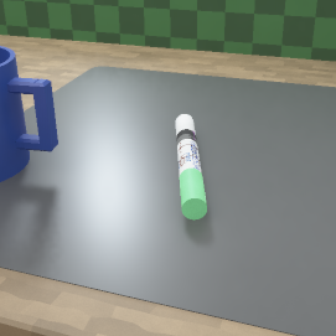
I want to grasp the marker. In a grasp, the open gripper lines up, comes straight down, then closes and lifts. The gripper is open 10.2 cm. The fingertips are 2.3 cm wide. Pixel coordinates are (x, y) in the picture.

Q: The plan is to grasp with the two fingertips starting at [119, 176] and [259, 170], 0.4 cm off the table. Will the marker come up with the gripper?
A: Yes.
